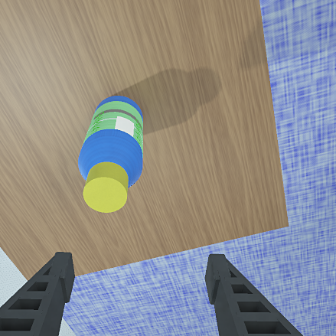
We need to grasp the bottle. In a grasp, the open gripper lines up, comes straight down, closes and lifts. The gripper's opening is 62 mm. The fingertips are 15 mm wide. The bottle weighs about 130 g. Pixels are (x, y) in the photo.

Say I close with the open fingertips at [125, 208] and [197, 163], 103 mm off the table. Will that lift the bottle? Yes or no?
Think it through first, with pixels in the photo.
Way in: clear.
Between the pads: nothing. They close 6 mm to the side of it.
Answer: No
